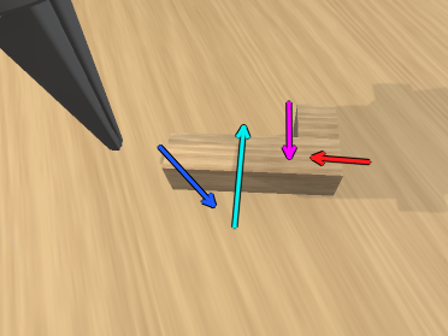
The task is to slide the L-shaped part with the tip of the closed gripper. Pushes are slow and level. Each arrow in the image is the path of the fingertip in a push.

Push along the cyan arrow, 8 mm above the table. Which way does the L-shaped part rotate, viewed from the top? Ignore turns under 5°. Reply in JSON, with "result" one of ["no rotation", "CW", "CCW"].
{"result": "CW"}
